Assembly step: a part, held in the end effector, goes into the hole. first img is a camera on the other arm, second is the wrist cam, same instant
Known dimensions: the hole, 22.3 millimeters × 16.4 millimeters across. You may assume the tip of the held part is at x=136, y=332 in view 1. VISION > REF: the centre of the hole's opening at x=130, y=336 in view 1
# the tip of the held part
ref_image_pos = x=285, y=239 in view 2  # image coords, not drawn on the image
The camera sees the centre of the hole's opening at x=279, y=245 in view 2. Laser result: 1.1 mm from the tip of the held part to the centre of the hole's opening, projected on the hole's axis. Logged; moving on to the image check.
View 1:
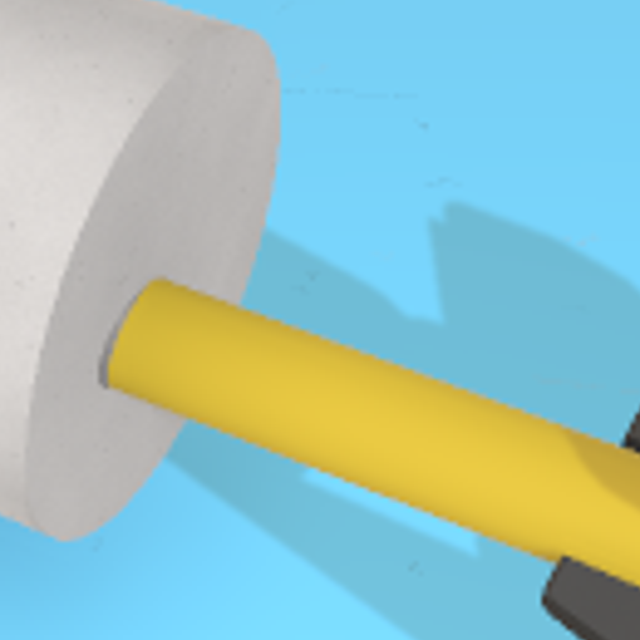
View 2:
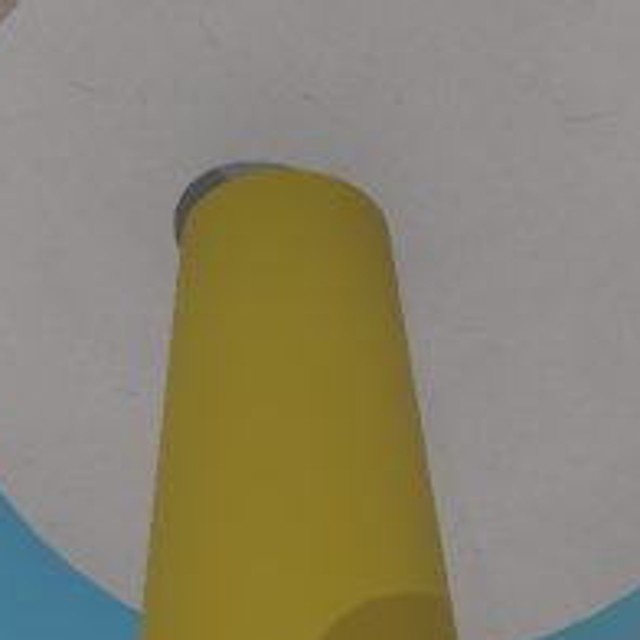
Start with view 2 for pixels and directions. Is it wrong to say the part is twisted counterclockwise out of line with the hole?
No
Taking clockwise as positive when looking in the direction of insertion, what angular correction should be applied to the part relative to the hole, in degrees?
30°
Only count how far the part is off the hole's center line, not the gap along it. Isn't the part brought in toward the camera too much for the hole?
Yes
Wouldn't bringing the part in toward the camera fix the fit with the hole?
No
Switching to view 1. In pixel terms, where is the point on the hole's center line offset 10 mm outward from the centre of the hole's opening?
x=182, y=356
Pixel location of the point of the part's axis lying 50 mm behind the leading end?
x=413, y=438
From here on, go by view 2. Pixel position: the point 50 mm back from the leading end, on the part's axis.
x=293, y=493
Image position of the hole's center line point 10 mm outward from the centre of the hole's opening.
x=280, y=285
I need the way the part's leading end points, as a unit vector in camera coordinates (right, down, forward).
[-0.03, -0.32, 0.95]
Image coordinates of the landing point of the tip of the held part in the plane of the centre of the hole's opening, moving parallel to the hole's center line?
x=285, y=235
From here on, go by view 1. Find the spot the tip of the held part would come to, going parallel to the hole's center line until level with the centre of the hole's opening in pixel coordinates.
x=130, y=330
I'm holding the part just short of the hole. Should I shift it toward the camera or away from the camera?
I should shift it away from the camera.
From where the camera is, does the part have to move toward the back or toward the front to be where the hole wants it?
back
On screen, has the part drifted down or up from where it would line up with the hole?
Up
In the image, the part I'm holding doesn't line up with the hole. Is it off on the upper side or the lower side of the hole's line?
upper
